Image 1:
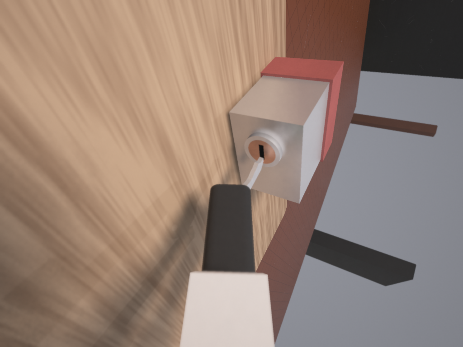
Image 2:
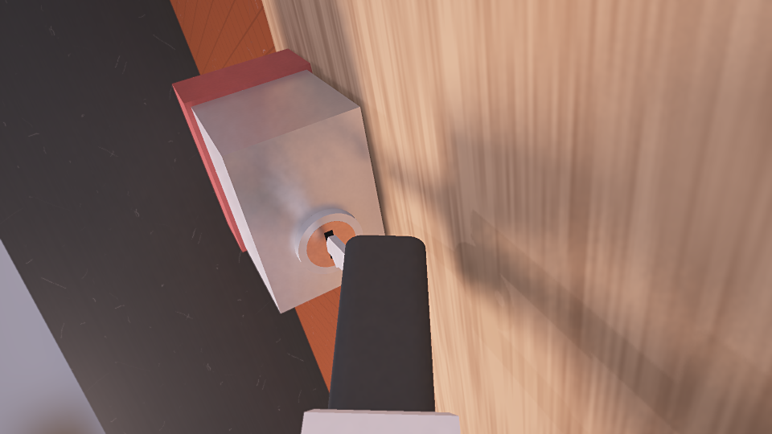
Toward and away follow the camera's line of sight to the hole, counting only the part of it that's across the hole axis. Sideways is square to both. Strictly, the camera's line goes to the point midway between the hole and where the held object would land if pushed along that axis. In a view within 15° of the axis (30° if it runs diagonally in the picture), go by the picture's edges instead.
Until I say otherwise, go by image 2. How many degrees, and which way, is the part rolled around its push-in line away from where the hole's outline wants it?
6° clockwise.
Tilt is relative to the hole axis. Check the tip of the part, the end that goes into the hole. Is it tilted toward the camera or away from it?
Away from it
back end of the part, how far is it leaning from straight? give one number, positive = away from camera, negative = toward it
-9°
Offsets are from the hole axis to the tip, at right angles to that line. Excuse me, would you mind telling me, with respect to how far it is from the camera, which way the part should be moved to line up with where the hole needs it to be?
Farther from the camera
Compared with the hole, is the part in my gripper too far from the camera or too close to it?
It's too close to the camera.
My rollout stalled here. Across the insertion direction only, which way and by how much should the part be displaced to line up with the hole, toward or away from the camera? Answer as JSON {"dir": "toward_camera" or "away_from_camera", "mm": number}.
{"dir": "away_from_camera", "mm": 2}
